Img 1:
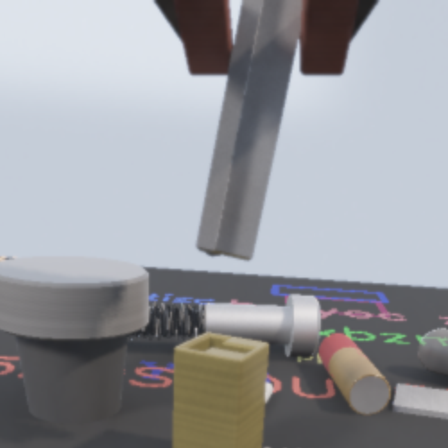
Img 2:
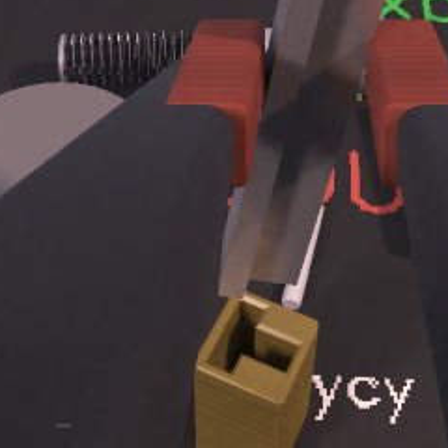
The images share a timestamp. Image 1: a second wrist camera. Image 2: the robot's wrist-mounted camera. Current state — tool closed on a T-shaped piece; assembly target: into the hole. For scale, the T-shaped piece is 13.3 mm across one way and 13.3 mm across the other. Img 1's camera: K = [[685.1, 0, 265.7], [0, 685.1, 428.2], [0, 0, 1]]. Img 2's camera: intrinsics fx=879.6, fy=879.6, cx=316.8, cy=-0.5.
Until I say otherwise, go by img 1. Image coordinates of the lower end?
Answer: (224, 255)
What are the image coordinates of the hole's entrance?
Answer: (222, 345)
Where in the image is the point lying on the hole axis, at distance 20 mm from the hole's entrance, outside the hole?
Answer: (226, 263)
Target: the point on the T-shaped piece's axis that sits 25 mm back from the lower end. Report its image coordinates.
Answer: (246, 144)
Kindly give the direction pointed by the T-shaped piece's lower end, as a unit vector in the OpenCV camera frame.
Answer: [-0.22, 0.94, 0.27]
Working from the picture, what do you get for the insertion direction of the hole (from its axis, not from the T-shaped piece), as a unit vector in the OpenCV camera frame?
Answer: [-0.07, 0.92, 0.38]
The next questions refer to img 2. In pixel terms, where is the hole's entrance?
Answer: (257, 342)
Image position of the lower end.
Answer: (257, 273)
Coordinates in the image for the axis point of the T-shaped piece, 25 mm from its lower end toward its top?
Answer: (286, 166)
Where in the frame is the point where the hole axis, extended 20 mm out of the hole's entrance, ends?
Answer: (260, 279)
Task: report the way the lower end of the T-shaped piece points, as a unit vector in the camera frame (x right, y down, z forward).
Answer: [-0.22, 0.83, 0.51]
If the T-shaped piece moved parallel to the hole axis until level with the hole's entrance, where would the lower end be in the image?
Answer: (254, 342)
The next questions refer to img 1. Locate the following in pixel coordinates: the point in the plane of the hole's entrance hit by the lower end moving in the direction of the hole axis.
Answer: (220, 345)
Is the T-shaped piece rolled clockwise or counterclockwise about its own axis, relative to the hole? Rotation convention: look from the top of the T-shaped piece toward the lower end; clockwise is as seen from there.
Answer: counterclockwise
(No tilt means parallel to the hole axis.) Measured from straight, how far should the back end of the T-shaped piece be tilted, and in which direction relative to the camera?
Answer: 6°, toward the camera
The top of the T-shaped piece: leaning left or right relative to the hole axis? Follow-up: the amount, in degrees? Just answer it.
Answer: 9° right
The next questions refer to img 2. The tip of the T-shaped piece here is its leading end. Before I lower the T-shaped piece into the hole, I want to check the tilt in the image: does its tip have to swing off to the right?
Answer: Yes
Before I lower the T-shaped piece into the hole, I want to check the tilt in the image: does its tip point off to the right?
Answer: No
